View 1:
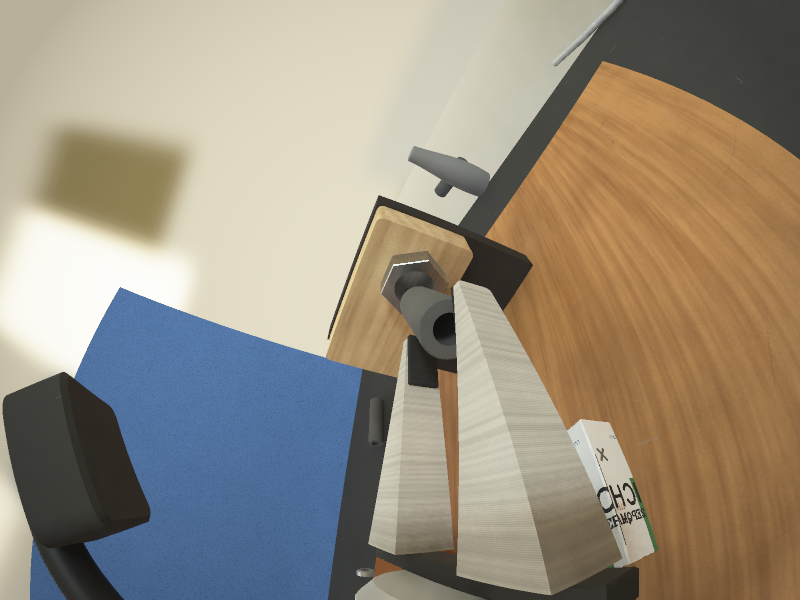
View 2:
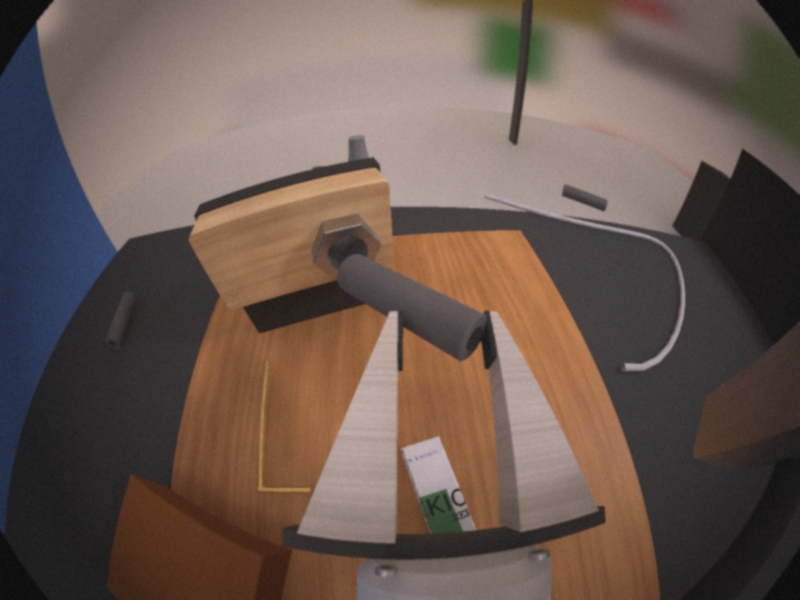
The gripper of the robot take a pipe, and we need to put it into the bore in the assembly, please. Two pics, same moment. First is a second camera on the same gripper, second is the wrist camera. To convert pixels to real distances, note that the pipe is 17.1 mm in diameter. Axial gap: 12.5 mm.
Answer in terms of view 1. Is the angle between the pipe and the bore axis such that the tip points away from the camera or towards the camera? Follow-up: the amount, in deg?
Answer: away, 28.5 deg
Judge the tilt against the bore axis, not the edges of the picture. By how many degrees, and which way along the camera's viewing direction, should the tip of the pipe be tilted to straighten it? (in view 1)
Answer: 28.5° toward the camera
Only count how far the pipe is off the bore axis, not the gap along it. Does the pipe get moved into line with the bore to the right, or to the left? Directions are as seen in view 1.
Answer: left
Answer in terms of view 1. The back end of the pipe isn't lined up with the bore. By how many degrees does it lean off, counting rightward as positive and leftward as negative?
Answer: +6.6°
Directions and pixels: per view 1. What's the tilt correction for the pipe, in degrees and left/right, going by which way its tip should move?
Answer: 6.6° right
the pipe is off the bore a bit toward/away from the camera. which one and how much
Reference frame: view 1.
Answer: away, 0.8 mm
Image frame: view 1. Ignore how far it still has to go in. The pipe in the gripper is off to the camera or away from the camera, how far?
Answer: Away from the camera, 0.8 mm.
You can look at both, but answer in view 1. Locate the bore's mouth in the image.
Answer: [414, 289]
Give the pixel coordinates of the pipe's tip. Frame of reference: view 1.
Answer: [418, 305]
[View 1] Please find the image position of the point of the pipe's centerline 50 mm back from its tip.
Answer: [440, 322]
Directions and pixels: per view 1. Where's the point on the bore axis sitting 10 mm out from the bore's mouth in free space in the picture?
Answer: [416, 300]
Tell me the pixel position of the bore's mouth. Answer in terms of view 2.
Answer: [347, 254]
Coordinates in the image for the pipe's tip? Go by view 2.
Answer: [353, 272]
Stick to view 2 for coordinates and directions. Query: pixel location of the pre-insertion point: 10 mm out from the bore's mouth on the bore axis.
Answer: [352, 267]
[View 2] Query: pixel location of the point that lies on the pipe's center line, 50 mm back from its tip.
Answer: [445, 323]
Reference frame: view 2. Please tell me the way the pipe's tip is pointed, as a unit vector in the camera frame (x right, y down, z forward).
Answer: [-0.73, -0.40, 0.56]
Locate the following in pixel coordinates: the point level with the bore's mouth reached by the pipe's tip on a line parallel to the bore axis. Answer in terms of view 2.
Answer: [347, 256]
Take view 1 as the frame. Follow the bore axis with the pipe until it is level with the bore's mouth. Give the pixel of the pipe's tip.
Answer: [416, 290]
